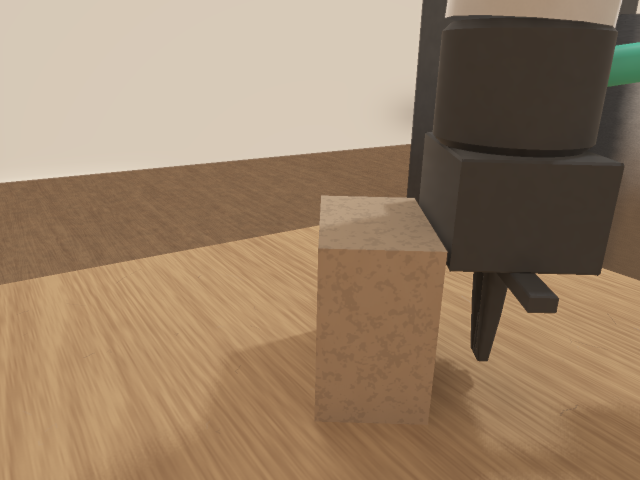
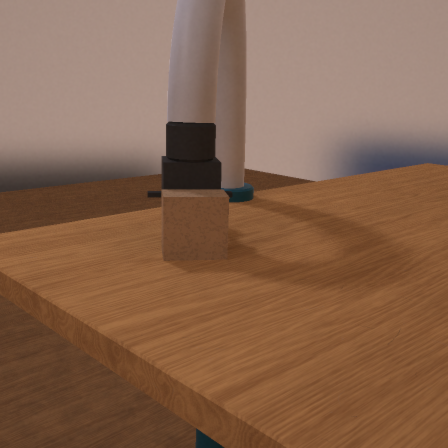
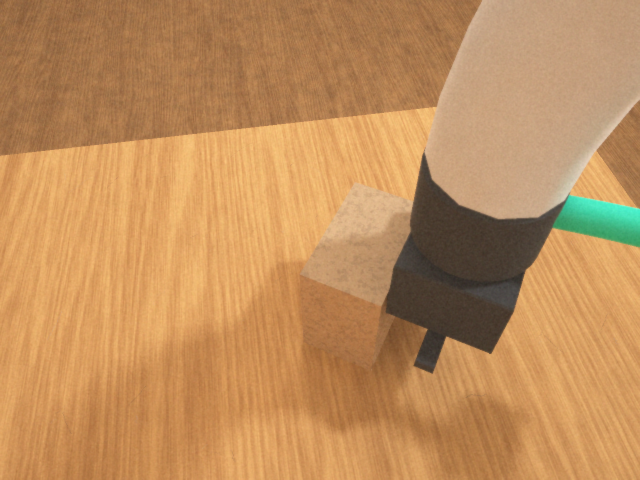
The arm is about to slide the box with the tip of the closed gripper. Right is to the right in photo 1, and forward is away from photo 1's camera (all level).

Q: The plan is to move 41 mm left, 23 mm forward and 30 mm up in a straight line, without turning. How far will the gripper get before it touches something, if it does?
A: About 3 mm
